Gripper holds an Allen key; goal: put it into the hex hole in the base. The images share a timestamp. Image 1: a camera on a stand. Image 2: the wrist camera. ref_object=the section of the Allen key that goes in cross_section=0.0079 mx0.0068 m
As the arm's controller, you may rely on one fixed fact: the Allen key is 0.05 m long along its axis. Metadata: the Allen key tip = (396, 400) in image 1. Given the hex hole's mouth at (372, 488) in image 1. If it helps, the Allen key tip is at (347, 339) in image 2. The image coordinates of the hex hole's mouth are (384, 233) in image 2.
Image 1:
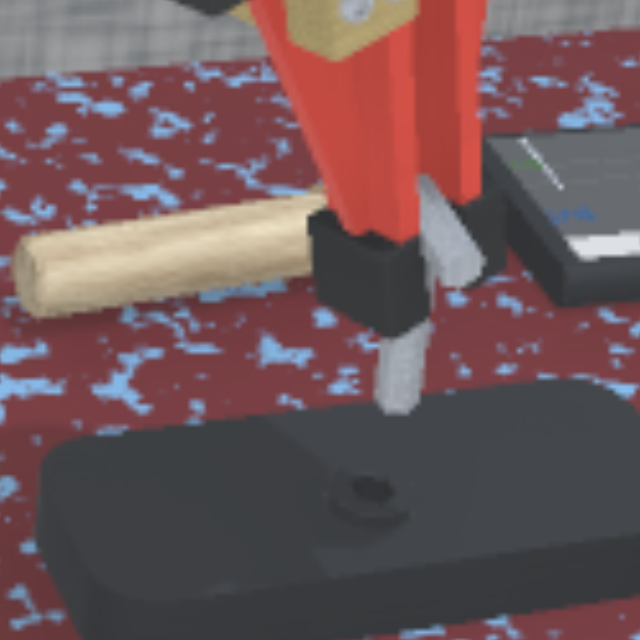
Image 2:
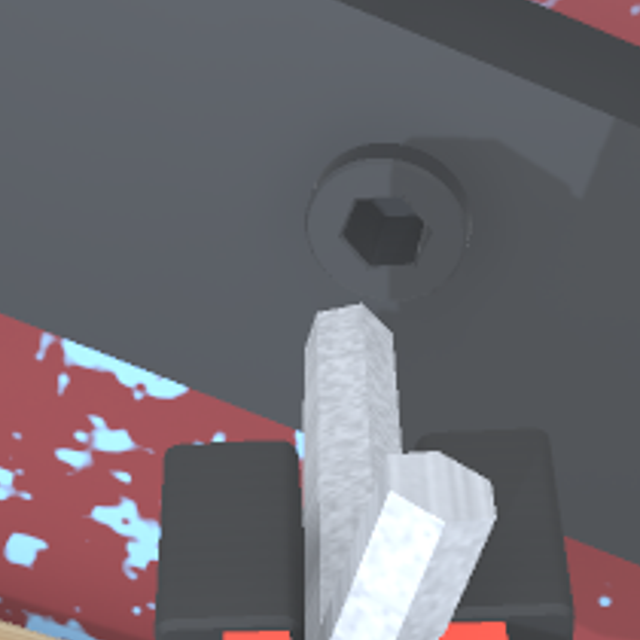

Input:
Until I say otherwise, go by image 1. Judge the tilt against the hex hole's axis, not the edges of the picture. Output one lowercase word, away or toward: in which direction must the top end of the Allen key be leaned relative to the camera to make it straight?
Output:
away
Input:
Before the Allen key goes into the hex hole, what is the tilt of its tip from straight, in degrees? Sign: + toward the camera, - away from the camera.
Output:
-13°
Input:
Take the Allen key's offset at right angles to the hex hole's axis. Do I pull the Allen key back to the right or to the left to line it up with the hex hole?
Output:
left
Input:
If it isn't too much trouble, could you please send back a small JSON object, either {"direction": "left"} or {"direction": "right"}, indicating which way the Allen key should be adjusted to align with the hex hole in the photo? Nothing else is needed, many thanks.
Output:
{"direction": "left"}
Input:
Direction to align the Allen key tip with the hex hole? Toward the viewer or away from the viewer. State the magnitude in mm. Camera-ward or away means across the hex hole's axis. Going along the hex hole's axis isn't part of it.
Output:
Away, 1.3 mm
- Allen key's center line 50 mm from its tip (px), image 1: (421, 187)
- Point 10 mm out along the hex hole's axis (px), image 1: (380, 442)
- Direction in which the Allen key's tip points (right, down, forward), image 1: [-0.02, 0.68, 0.73]
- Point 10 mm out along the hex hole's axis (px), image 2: (367, 292)
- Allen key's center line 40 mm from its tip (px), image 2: (358, 621)
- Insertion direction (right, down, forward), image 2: [0.19, -0.68, 0.71]
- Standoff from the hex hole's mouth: 20.4 mm
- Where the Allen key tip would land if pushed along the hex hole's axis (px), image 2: (385, 216)
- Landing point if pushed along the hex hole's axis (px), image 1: (379, 494)
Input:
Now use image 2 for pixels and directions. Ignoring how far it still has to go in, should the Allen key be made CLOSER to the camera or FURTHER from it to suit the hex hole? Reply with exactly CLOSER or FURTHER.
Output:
FURTHER
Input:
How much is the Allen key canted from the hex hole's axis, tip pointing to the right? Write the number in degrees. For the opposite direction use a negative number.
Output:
-9
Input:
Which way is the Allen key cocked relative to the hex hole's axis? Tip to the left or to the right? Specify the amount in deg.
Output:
Left, 9°
